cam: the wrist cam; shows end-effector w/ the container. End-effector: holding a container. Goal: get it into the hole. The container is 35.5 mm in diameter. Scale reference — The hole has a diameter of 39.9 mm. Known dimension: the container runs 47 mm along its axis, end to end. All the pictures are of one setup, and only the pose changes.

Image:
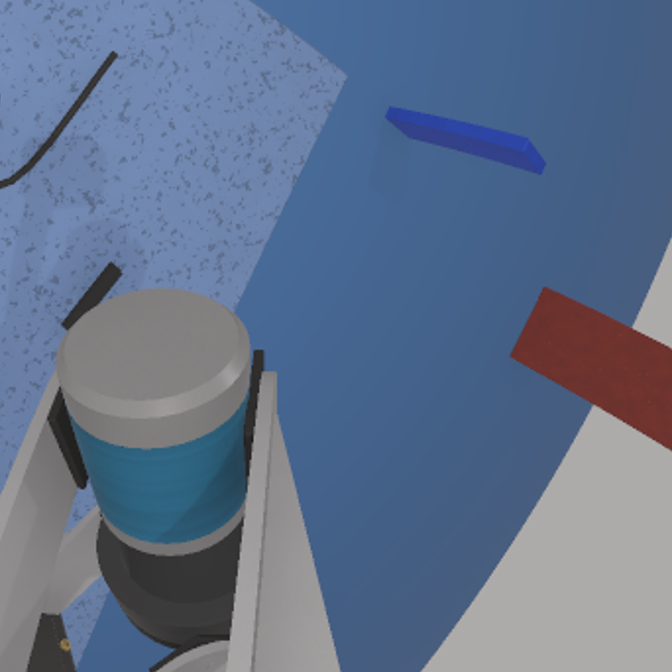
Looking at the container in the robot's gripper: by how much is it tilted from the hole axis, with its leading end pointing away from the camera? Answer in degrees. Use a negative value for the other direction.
-3
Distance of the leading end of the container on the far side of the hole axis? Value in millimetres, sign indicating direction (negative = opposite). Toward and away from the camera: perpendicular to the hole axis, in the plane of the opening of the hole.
-1.8
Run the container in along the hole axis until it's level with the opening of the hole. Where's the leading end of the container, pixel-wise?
[186, 542]
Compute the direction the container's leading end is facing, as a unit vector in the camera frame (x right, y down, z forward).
[-0.01, 0.73, 0.68]

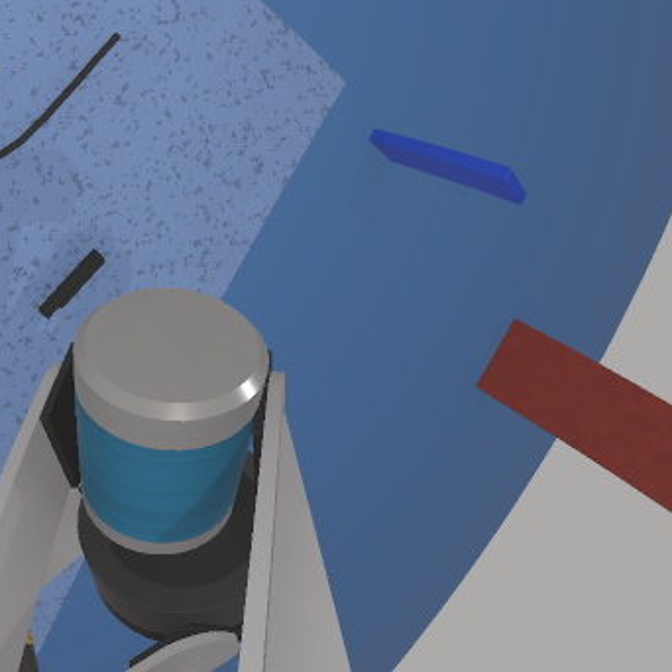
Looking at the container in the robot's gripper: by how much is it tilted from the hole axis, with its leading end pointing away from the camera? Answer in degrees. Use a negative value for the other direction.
-1
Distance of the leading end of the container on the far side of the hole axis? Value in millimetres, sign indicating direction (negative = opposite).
1.4
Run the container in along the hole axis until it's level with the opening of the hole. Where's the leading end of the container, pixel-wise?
[160, 510]
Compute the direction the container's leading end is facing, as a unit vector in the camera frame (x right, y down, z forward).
[-0.18, 0.72, 0.67]

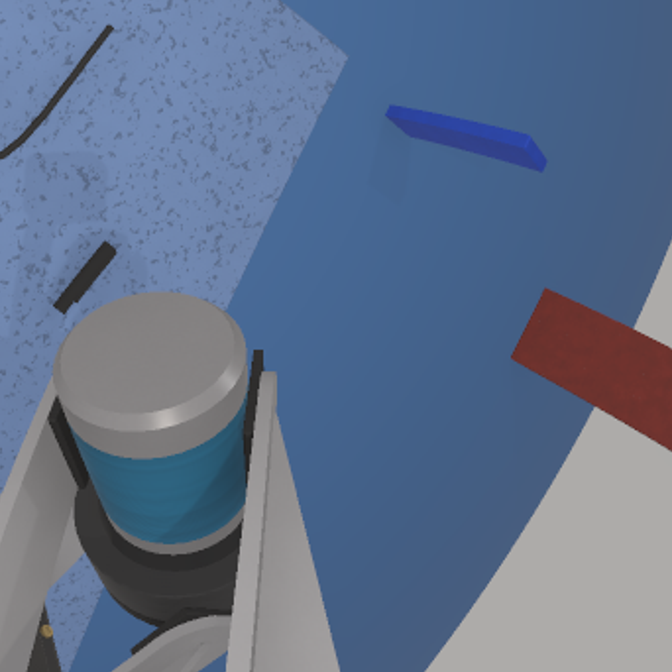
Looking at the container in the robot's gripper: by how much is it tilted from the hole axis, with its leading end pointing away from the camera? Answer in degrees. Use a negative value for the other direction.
0
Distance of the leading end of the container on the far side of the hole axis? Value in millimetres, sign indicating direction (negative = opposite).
0.0
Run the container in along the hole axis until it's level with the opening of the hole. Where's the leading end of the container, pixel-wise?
[179, 496]
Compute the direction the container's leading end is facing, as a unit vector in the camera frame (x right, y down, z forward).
[0.02, 0.69, 0.72]

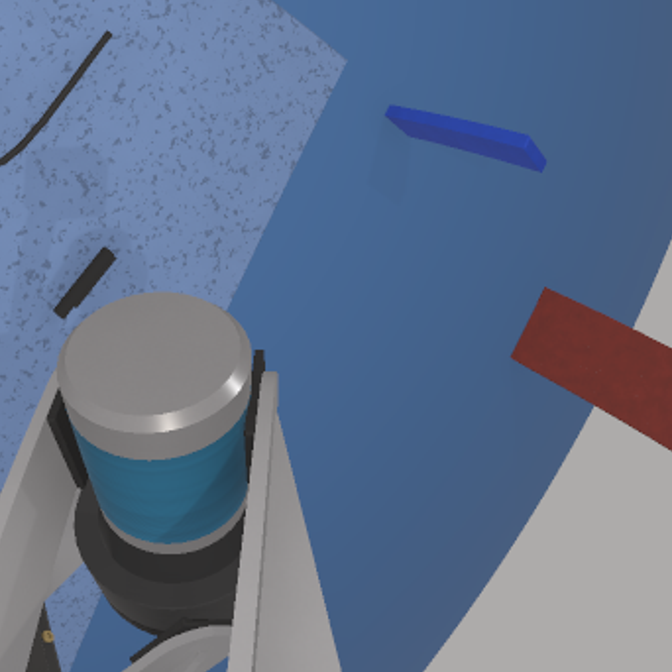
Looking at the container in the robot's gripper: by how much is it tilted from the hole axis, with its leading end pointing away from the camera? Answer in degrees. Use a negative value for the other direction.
1
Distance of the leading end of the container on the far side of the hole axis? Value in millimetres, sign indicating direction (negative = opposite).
0.9
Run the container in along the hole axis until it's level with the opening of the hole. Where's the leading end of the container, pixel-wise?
[177, 506]
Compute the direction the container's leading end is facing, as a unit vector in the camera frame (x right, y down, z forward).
[-0.03, 0.68, 0.73]

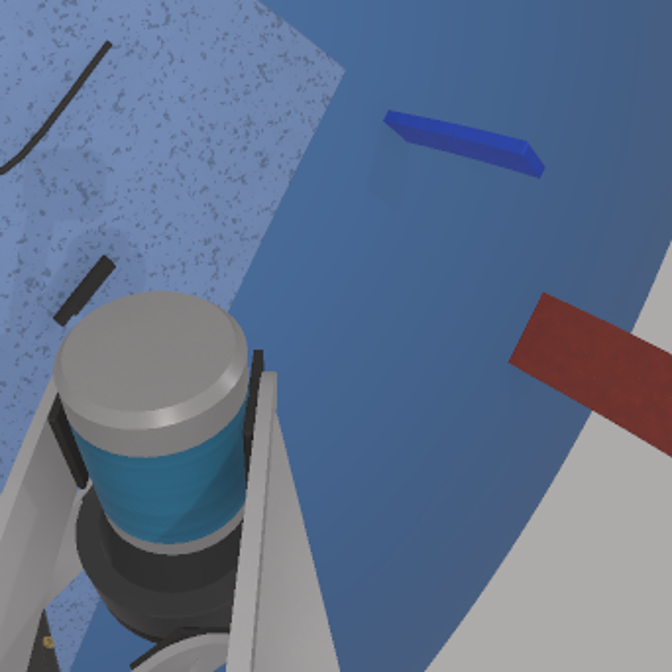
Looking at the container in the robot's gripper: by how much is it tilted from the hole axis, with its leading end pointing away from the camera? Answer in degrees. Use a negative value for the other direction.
0
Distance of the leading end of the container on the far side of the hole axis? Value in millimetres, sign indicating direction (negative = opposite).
0.3
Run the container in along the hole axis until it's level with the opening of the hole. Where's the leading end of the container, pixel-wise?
[183, 518]
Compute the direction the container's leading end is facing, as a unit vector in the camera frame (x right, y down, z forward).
[0.01, 0.70, 0.72]

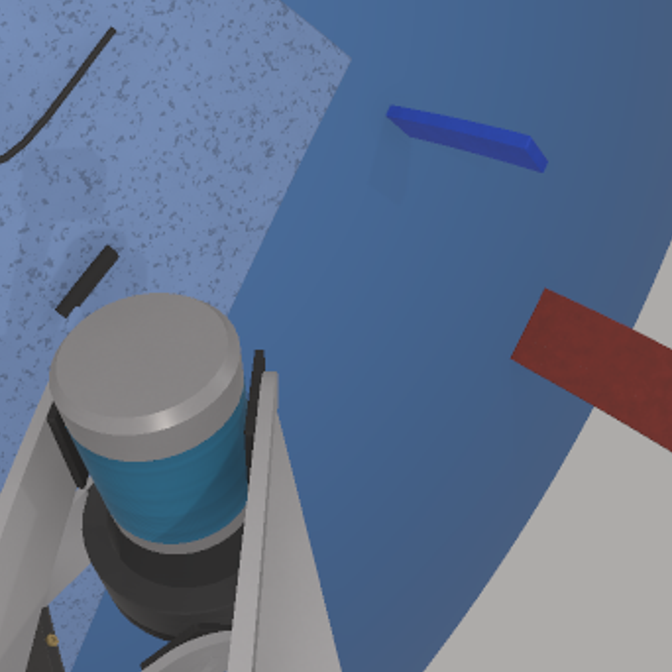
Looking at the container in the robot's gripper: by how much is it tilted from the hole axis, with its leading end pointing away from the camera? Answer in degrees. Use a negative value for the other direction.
0
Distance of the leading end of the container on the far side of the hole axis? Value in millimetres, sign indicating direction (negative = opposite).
3.6
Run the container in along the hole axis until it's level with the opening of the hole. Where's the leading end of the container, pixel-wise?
[185, 499]
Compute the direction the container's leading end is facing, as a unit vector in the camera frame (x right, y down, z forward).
[0.06, 0.68, 0.73]

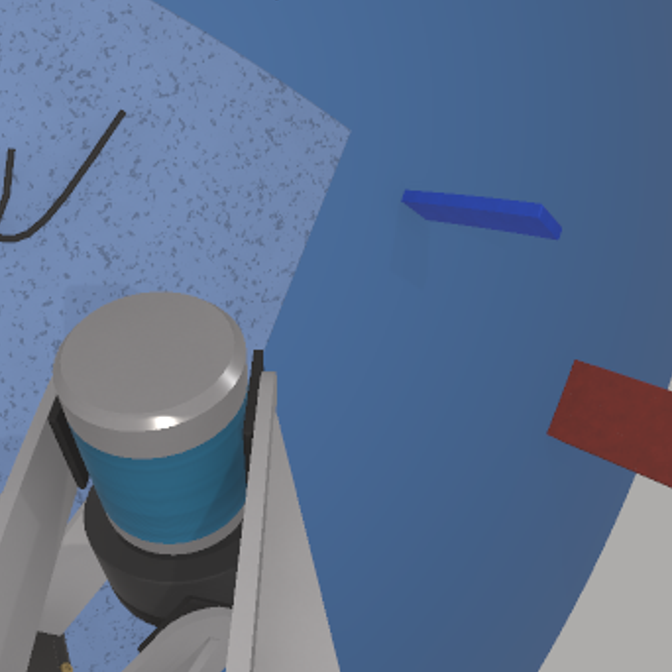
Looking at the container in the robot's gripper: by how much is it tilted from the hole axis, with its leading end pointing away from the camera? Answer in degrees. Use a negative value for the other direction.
11
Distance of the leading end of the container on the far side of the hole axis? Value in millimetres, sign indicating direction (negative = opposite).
-3.0
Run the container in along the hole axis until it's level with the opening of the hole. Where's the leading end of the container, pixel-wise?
[182, 505]
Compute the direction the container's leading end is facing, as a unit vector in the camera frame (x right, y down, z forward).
[0.02, 0.69, 0.72]

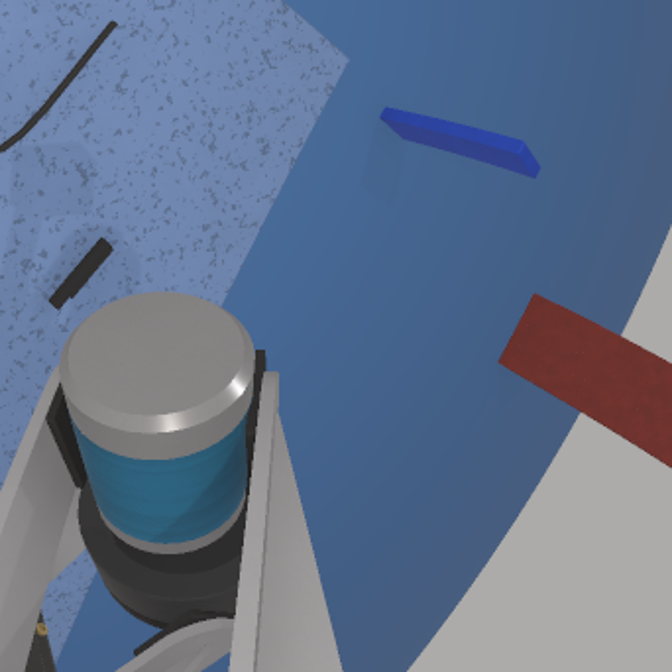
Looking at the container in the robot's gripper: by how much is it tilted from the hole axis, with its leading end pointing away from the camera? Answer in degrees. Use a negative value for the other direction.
1
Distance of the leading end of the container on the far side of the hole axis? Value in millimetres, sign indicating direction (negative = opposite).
1.1
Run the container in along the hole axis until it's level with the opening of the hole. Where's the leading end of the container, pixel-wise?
[172, 497]
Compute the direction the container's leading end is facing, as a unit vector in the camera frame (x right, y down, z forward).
[-0.06, 0.68, 0.73]
